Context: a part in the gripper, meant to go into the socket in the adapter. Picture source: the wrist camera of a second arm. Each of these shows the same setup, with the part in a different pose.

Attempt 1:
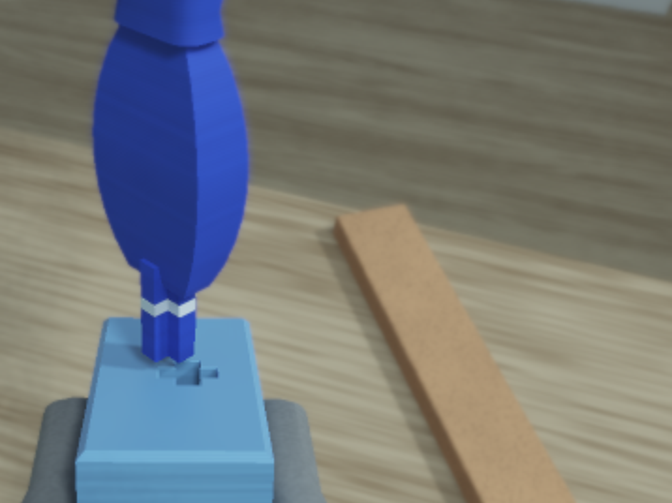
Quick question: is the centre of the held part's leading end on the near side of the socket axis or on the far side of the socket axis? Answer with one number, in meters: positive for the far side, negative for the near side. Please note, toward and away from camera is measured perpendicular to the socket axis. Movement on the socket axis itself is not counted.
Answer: 0.0029
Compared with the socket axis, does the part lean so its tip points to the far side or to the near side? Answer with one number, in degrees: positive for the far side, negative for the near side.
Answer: 13
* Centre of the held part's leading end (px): (168, 348)
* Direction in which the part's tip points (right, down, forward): [-0.01, 0.81, 0.58]
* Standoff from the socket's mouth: 0.0021 m

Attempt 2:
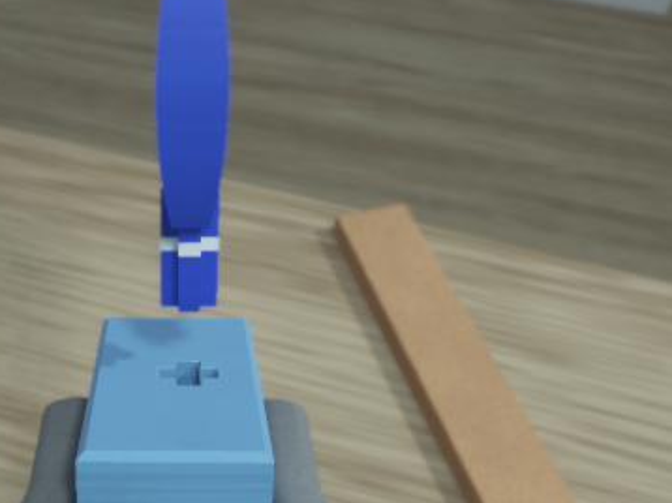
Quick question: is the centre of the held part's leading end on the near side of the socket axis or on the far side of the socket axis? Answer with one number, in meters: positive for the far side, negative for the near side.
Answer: 0.0000
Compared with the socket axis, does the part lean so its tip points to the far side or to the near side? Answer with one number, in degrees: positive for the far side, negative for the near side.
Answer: 0
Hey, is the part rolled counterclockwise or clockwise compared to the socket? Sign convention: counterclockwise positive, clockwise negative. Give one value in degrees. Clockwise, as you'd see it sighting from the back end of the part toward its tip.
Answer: 0
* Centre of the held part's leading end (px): (188, 303)
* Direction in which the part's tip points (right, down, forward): [-0.01, 0.93, 0.38]
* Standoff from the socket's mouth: 0.0094 m

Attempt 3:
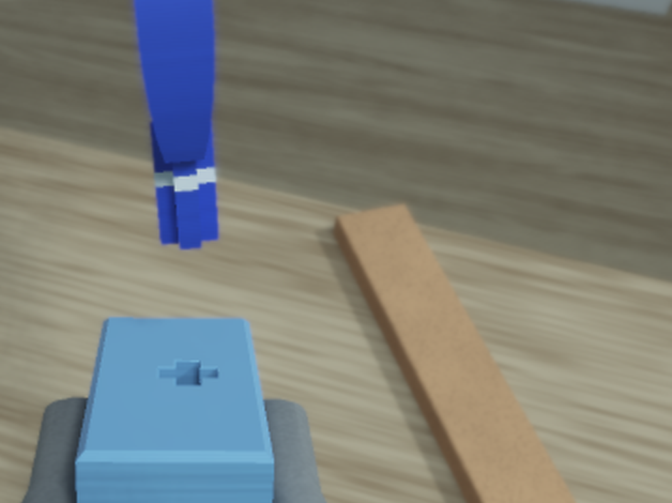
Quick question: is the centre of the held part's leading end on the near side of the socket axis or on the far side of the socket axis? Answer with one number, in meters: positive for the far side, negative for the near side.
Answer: -0.0017
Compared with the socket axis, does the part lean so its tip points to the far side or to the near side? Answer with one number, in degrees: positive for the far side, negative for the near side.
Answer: 5
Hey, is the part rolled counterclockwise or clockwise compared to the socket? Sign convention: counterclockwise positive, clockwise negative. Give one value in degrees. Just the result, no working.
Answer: 3
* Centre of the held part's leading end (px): (189, 238)
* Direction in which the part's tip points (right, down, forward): [0.07, 0.89, 0.46]
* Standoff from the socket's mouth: 0.0182 m

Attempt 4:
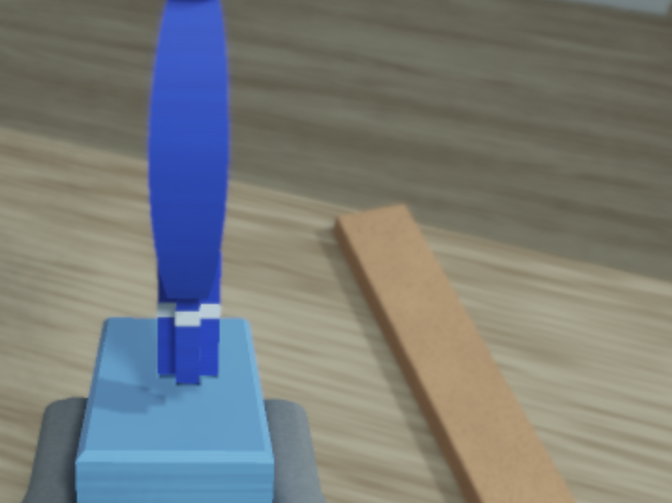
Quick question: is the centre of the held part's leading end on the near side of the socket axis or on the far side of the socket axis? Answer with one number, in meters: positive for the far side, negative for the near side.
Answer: -0.0110
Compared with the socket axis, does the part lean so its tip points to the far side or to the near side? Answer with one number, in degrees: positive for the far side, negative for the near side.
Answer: 3
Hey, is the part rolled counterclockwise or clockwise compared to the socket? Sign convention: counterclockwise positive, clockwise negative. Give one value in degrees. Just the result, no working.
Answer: -2
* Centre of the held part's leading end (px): (188, 370)
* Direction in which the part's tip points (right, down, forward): [-0.01, 0.91, 0.42]
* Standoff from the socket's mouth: 0.0053 m

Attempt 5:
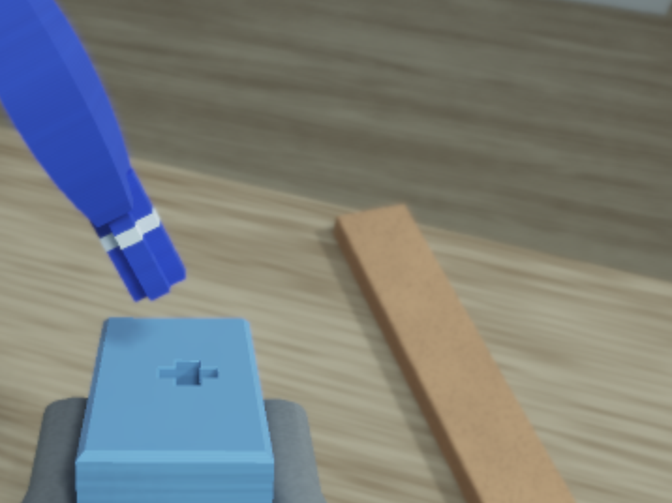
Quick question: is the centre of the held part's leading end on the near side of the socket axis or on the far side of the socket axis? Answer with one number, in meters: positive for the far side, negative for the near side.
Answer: -0.0034
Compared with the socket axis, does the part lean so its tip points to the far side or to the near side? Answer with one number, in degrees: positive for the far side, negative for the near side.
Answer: 1
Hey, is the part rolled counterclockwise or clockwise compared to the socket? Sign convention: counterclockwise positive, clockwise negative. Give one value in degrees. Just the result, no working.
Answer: 0
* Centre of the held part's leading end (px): (161, 287)
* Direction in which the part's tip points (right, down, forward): [0.45, 0.83, 0.35]
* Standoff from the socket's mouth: 0.0127 m
